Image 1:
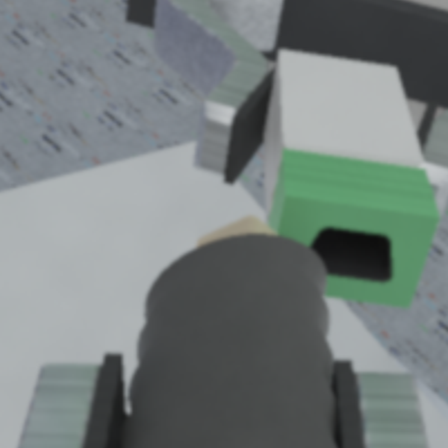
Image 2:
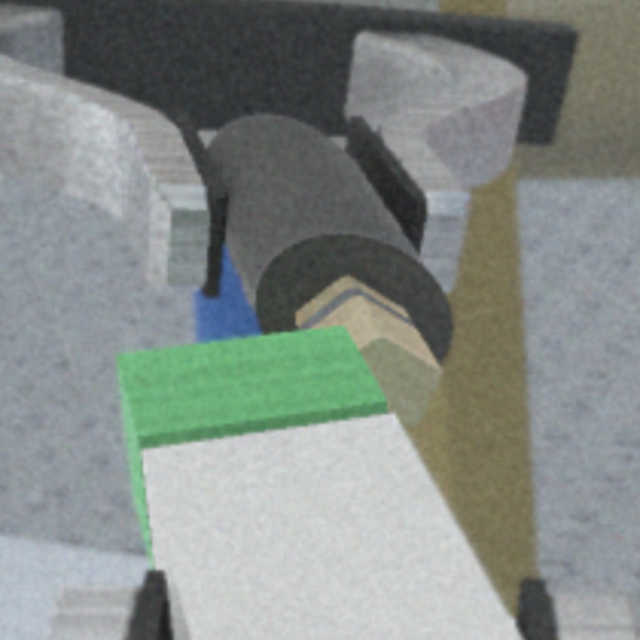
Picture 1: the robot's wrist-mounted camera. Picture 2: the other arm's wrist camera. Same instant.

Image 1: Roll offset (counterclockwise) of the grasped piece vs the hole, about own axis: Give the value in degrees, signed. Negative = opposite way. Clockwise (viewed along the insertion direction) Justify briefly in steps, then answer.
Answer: Across its tip, its midline runs from (199, 261) to (275, 227)
Matched to the hole, that would run from (193, 238) to (280, 251)
So it's rolled about 38° counterclockwise
So: 38
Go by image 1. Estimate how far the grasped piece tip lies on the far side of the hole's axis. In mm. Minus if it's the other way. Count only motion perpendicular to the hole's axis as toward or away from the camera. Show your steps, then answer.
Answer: Image 1: tip at (236, 245), hole at (350, 254)
Image 2: tip at (390, 380), hole at (236, 411)
Let g be the gap along the axis, d the offset away from image 1's camera, and s the offset to the right in image 1
s ≈ -13.3 mm
In image 1 it looks -3.0 mm out along the axis: 0.57 g + 0.82 d + 0.09 s = -3.0
In image 2 it looks -2.1 mm out along the axis: 0.56 g - 0.73 d + 0.39 s = -2.1
Solving: g = 1.4 mm, d = -3.2 mm
So: -3.2
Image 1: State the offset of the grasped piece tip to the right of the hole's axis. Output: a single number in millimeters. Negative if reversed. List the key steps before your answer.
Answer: Tip at (236, 245), hole at (350, 254)
Gap along the axis ≈ 1.4 mm
Pushed straight in, it lands at (237, 238)
Its miss has a component of 112.0 px left
Scale that way ≈ 8.44 px/mm
Offset = 112.0 / 8.44 = 13.3 mm
So: -13.3
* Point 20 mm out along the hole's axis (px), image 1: (365, 365)
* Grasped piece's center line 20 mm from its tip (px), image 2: (331, 272)
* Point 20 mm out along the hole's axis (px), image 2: (193, 298)
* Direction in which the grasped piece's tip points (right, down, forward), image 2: [0.28, 0.61, -0.74]
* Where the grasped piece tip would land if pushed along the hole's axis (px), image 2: (395, 388)
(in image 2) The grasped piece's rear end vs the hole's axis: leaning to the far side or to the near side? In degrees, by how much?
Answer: 0°
